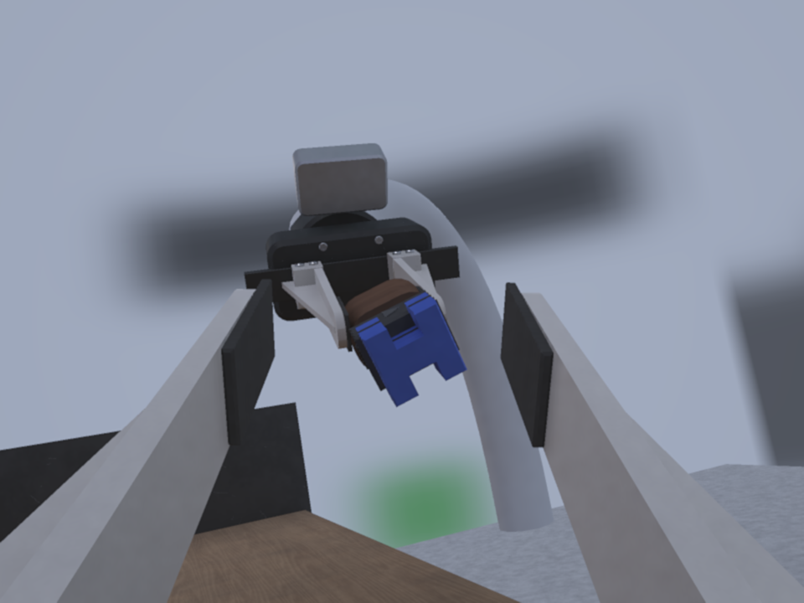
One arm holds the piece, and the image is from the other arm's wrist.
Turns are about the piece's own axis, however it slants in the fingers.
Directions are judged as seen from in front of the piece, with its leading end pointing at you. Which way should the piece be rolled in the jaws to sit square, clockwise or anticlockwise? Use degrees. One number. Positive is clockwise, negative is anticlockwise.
19.6
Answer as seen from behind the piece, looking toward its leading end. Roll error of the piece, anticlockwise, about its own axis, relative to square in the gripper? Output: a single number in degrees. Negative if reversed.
-19.6
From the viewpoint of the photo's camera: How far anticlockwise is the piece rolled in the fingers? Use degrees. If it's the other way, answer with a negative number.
19.6
